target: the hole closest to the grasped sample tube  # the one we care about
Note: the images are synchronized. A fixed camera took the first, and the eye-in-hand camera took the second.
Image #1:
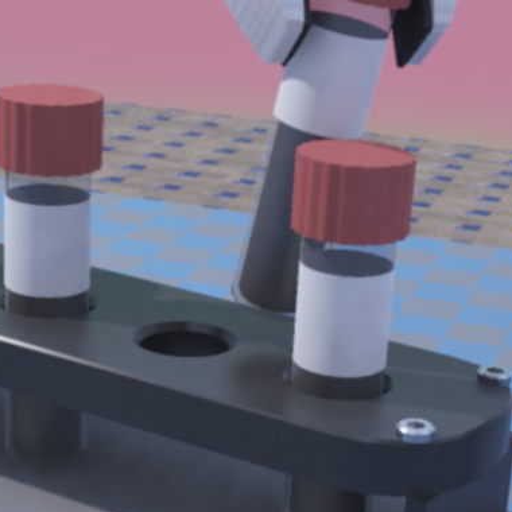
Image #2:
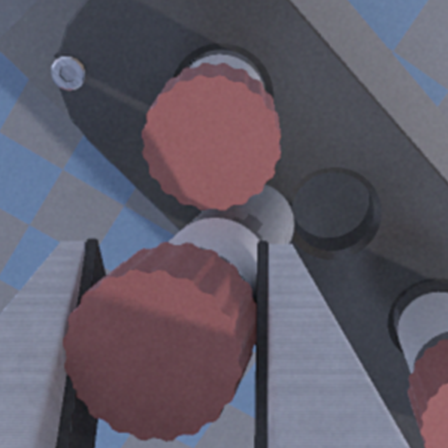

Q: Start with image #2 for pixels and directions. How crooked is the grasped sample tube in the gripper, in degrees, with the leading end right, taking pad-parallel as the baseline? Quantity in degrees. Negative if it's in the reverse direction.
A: 9
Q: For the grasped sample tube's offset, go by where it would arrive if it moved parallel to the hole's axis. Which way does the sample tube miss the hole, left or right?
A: left
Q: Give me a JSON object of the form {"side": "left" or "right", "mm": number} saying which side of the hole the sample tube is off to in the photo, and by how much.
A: {"side": "left", "mm": 12.2}
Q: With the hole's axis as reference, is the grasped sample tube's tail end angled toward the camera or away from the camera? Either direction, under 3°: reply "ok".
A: toward
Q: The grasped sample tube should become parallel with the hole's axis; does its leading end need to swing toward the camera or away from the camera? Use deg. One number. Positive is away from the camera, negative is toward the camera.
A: -8
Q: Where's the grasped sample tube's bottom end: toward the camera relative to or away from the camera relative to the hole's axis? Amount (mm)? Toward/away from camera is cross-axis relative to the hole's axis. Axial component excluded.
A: toward, 2.1 mm
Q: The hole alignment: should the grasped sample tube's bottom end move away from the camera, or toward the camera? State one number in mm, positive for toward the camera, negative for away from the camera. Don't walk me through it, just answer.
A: -2.1
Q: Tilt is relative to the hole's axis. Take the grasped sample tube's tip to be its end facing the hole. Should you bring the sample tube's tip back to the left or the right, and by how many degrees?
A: The left, 8°
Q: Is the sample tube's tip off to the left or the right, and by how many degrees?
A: The right, 8°
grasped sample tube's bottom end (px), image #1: (271, 304)
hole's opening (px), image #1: (185, 338)
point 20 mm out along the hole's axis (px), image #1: (191, 201)
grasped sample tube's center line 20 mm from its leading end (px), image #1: (305, 172)
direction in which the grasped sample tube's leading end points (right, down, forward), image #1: [-0.23, 0.88, 0.41]
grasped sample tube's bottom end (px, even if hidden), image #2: (253, 222)
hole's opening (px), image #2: (333, 214)
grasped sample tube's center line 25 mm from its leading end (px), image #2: (220, 265)
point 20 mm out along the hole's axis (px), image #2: (346, 260)
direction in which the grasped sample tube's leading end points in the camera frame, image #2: [0.08, -0.22, 0.97]
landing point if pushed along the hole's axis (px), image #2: (253, 212)
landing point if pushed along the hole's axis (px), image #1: (269, 336)
